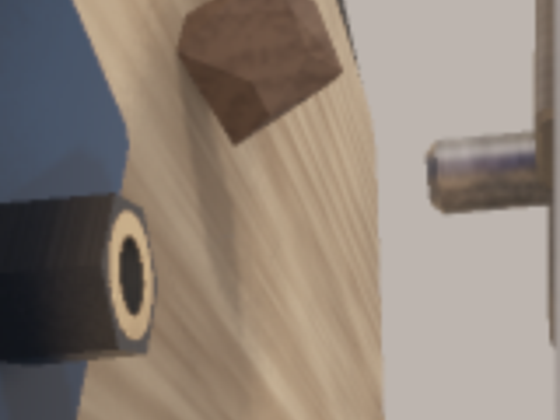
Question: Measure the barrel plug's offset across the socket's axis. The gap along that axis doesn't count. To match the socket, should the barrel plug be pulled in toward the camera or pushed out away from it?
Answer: Pushed out

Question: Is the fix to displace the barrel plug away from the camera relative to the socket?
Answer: Yes

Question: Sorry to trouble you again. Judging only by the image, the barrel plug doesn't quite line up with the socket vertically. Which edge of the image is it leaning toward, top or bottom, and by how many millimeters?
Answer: Top, 5.2 mm
